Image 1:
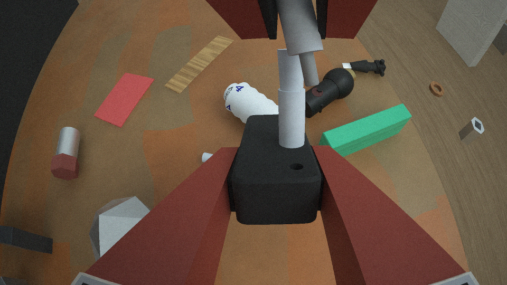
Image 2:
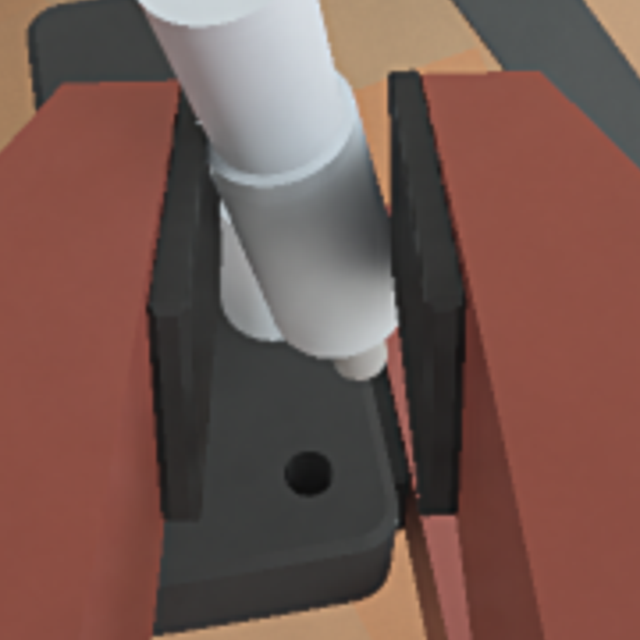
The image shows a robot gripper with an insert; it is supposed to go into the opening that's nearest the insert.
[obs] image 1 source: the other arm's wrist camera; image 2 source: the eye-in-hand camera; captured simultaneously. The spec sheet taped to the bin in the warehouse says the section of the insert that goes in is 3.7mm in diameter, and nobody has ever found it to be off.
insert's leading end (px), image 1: [312, 85]
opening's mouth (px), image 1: [296, 166]
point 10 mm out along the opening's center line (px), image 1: [297, 134]
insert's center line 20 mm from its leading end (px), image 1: [295, 8]
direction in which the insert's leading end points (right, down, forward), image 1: [0.22, 0.94, 0.27]
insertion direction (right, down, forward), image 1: [0.05, 0.92, 0.40]
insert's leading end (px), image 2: [361, 359]
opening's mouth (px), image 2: [309, 473]
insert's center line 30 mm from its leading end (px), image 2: [265, 90]
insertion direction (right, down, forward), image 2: [0.08, 0.57, 0.82]
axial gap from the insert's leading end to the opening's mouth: 24 mm
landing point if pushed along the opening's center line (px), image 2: [355, 477]
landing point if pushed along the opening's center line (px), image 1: [309, 167]
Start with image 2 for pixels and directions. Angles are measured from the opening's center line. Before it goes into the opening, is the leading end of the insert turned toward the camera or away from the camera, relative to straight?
toward
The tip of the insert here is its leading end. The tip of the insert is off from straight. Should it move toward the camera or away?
away
